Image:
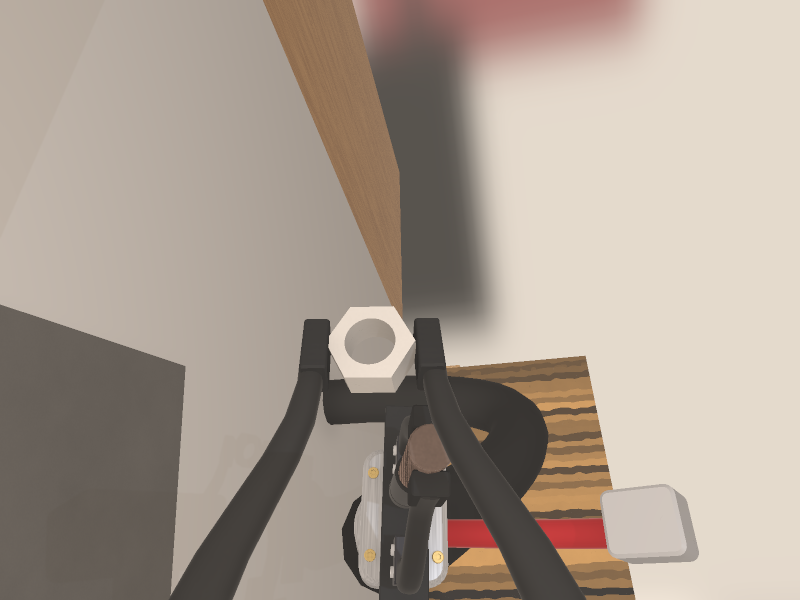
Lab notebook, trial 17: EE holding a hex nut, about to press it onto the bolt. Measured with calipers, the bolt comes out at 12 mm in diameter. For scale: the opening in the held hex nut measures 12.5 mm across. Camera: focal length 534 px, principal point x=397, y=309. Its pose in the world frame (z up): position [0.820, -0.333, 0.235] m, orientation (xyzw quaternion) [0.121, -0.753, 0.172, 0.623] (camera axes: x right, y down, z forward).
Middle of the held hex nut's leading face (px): x=375, y=358
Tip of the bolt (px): x=431, y=446
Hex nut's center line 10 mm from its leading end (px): x=370, y=341
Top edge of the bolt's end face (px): x=431, y=423
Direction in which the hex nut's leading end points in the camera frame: [0.09, 0.50, 0.86]
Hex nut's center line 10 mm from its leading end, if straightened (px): x=375, y=344
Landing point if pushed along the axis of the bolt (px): x=375, y=360
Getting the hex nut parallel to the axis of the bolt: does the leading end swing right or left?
Left
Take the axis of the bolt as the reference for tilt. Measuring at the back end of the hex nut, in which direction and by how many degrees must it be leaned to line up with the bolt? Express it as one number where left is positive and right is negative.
-8°
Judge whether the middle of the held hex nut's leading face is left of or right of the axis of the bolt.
Left
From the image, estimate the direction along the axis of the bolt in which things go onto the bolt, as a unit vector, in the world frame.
[-0.97, 0.00, -0.24]
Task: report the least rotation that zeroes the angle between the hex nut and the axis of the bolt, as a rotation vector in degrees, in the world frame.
[-1, -8, 6]
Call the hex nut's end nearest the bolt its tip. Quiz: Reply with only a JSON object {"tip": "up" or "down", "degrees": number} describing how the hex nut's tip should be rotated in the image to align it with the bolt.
{"tip": "up", "degrees": 6}
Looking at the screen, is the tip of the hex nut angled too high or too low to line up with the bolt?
Too low
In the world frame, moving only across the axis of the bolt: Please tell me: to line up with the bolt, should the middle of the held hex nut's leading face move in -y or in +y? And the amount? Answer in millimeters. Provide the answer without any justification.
+y, 22.7 mm
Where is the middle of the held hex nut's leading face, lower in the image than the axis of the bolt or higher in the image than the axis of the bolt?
Higher
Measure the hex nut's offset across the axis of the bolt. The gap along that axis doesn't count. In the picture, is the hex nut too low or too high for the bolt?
It's too high in the picture.
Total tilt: 10°
